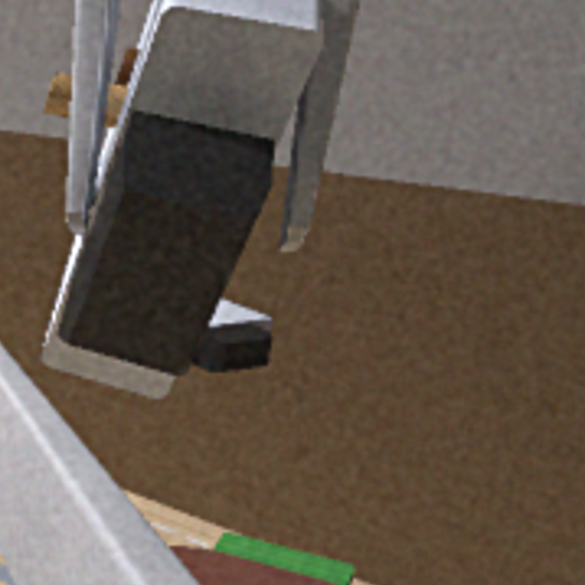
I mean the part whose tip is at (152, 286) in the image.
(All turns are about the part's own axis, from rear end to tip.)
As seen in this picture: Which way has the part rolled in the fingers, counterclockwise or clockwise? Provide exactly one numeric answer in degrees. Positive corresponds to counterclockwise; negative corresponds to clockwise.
-12.3

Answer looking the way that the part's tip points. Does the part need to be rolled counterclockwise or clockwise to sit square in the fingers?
clockwise
